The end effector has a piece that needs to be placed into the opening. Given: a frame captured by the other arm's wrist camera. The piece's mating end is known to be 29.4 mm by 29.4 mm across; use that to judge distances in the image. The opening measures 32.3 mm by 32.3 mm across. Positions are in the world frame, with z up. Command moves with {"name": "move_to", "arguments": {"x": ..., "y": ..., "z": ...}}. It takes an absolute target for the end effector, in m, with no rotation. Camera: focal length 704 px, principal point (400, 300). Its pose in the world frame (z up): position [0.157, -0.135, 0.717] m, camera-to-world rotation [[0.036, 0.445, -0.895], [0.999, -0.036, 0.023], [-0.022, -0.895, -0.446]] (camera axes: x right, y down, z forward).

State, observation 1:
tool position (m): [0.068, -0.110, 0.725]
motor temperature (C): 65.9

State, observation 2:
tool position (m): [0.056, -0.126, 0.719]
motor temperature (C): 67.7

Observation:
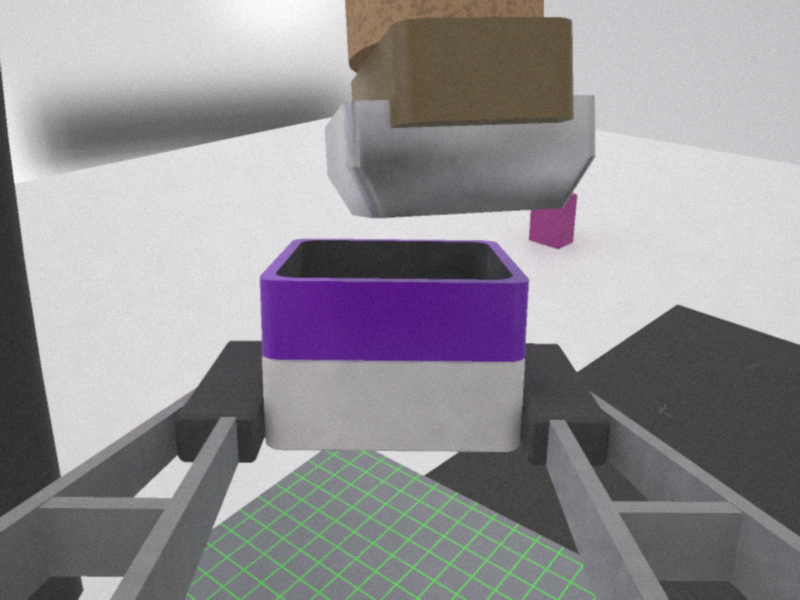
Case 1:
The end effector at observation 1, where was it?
[0.068, -0.110, 0.725]
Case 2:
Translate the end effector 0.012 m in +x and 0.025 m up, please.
{"name": "move_to", "arguments": {"x": 0.068, "y": -0.126, "z": 0.744}}
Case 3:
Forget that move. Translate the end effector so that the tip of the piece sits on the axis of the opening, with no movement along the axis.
{"name": "move_to", "arguments": {"x": 0.043, "y": -0.133, "z": 0.716}}
